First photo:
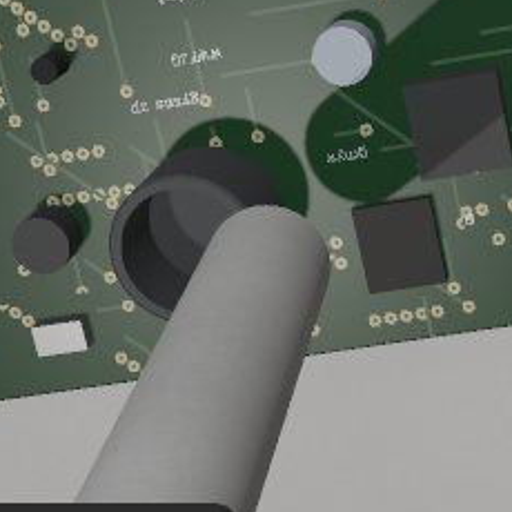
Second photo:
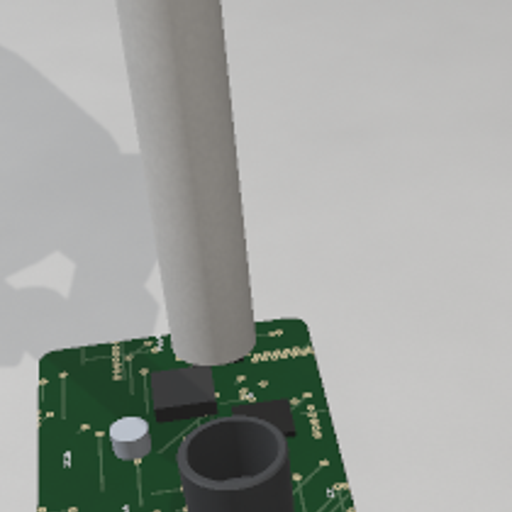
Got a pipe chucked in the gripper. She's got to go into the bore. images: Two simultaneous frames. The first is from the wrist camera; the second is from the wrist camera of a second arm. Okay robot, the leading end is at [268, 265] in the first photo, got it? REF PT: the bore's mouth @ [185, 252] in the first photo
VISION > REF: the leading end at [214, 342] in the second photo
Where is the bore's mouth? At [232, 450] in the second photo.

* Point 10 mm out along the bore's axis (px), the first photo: [161, 279]
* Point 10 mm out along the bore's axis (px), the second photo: [224, 398]
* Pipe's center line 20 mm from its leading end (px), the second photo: [197, 217]
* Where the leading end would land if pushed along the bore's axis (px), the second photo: [223, 401]
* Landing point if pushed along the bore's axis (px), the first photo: [290, 233]
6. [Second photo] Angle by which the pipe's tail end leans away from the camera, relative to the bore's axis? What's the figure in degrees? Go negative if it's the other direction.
5
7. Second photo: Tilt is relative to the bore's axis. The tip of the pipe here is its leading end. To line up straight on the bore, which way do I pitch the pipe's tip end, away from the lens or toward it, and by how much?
Away from the lens, 5°
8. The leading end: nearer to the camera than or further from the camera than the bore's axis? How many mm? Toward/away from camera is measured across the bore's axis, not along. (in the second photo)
12.1 mm further
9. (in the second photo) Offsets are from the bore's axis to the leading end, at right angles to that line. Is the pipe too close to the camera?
No.
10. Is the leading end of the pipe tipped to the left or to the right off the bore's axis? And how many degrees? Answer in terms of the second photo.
1° left
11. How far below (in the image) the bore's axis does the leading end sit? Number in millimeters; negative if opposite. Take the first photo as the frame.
-2.4
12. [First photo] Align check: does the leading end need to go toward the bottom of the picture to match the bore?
Yes
